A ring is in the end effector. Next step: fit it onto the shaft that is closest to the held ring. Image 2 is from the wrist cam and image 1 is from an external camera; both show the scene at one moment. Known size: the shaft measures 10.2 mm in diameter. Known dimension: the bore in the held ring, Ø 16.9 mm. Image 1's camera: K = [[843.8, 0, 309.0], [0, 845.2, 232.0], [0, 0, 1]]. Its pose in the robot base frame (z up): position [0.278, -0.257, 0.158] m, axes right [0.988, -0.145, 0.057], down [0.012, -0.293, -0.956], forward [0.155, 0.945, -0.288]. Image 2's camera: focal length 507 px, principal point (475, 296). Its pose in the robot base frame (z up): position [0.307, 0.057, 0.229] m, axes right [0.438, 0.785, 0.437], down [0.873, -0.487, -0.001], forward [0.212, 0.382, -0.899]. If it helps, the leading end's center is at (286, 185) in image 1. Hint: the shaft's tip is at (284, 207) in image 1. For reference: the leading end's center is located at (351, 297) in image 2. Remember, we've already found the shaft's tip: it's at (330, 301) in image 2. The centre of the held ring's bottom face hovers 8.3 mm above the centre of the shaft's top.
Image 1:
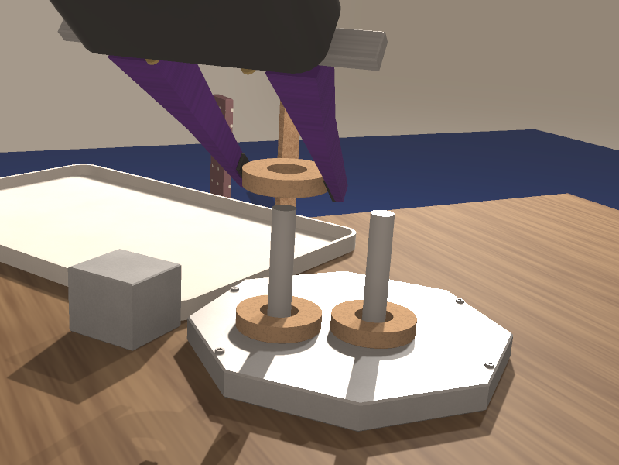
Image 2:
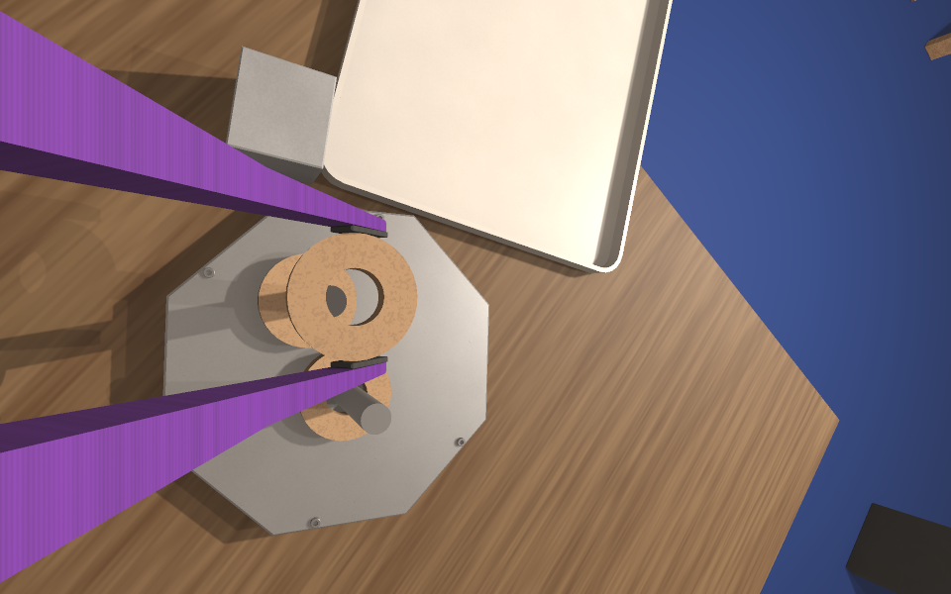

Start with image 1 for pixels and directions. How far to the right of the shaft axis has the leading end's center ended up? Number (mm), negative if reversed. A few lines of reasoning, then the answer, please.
Leading end at (286, 185), shaft at (284, 207)
Gap along the axis ≈ 8.3 mm
Pushed straight on, it lands at (285, 204)
Its miss has a component of 1.0 px right
Scale that way ≈ 2.38 px/mm
Offset = 1.0 / 2.38 = 0.4 mm
So: 0.4
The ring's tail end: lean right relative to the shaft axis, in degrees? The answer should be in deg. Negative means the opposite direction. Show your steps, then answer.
Leading end at (286, 185)
10 mm back along its center line: (287, 162)
If it were straight, that would be at (287, 162)
The difference has a component of 0.4 px left
At about 2.4 px/mm, that's 0.4 / 2.4 = 0.2 mm
Its tail end leans asin(0.2 / 10) = 1° that way, so its leading end points right
So: -1
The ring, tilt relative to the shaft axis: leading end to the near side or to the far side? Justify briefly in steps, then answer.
If it were straight, the ring would be seen about 76° from end-on
It's seen about 75° from end-on
Its tail end leans 76 - 75 = 1° to the near side, so its leading end points to the far side
So: Far side
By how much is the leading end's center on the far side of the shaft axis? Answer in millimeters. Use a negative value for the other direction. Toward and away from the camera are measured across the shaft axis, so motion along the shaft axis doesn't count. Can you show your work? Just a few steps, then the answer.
Leading end at (286, 185), shaft at (284, 207)
Gap along the axis ≈ 8.3 mm
Pushed straight on, it lands at (285, 204)
Its miss has a component of 3.0 px to the far side
Scale that way ≈ 0.62 px/mm
Offset = 3.0 / 0.62 = 4.8 mm
So: 4.8
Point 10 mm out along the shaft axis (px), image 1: (285, 184)
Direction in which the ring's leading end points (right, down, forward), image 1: [-0.04, 0.95, 0.32]
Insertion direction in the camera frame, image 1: [-0.06, 0.96, 0.29]
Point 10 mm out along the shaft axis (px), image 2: (336, 301)
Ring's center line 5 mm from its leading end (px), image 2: (354, 296)
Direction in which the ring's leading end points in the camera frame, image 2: [-0.41, 0.00, 0.91]
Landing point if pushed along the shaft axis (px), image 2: (345, 297)
